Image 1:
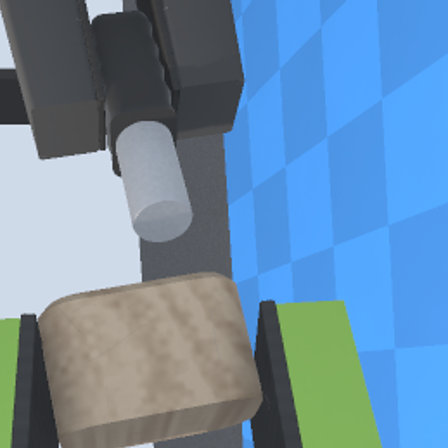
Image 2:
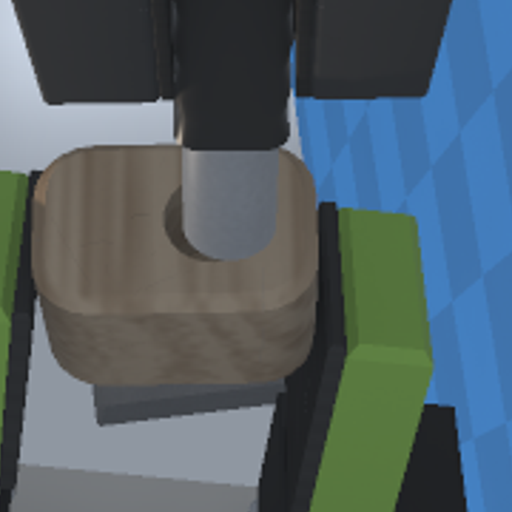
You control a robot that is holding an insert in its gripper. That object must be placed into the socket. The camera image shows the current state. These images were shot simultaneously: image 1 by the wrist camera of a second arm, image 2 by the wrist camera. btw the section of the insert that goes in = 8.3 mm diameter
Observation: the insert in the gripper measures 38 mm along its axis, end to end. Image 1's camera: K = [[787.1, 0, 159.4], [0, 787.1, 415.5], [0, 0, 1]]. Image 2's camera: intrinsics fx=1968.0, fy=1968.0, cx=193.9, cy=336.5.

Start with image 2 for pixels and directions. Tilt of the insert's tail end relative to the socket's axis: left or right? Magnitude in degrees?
Right, 2 degrees
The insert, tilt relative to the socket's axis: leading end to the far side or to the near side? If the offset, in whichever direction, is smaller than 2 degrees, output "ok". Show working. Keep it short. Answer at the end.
If it were straight, the insert would be seen about 28° from end-on
It's seen about 44° from end-on
Its tail end leans 44 - 28 = 16° to the far side, so its leading end points to the near side
=> Near side
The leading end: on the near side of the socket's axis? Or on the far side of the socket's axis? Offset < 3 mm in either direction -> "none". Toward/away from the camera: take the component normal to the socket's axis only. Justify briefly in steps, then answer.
Image 2: leading end at (229, 228), socket at (213, 218)
Image 1: leading end at (163, 222), socket at (161, 300)
Let g be the gap along the axis, d the offset away from image 2's camera, and s the offset to the right in image 2
s ≈ 1.4 mm
In image 2 it looks -1.0 mm out along the axis: 0.48 g + 0.88 d - 0.01 s = -1.0
In image 1 it looks 10.3 mm out along the axis: 0.94 g - 0.34 d - 0.06 s = 10.3
Solving: g = 8.9 mm, d = -6.0 mm
=> Near side
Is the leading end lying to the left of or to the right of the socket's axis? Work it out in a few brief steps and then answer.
Leading end at (229, 228), socket at (213, 218)
Gap along the axis ≈ 8.8 mm
Pushed straight in, it lands at (231, 273)
Its miss has a component of 15.3 px right
Scale that way ≈ 10.61 px/mm
Offset = 15.3 / 10.61 = 1.4 mm
=> Right
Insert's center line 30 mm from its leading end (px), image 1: (127, 76)
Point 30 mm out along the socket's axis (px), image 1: (120, 113)
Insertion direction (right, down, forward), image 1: [0.20, 0.96, -0.21]
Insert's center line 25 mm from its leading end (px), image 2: (232, 9)
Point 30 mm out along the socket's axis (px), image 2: (203, 40)
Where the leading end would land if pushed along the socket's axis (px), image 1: (176, 282)
